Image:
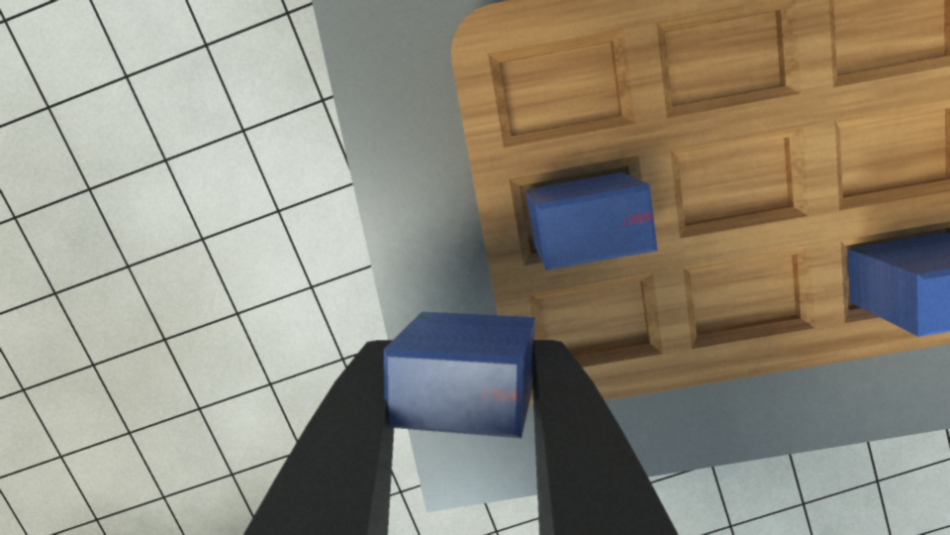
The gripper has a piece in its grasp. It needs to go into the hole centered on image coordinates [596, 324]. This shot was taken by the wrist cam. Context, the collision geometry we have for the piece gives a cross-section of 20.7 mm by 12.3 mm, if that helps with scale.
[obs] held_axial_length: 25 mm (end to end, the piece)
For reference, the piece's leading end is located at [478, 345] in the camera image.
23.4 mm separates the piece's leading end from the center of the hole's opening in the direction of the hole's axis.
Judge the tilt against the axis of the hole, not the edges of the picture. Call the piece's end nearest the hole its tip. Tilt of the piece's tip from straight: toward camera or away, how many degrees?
Away, 6°
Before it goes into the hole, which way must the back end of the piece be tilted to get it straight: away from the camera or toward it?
The back end must be tilted 6° away from the camera.
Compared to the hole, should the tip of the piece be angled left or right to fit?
Left.
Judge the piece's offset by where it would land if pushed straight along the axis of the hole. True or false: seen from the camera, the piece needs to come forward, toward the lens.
False
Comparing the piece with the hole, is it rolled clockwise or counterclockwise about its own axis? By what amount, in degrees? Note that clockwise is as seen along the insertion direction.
Clockwise, 10°
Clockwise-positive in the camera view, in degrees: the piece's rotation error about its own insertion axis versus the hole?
10°
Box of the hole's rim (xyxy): [538, 283, 652, 364]
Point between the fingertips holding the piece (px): [464, 347]
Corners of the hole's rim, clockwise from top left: [538, 301], [644, 283], [652, 346], [549, 364]
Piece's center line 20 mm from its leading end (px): [457, 384]
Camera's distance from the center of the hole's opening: 14.5 cm
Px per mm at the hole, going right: 4.6
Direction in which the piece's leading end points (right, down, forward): [0.17, -0.18, 0.97]
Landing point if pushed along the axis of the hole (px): [477, 308]
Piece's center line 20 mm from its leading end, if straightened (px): [478, 392]
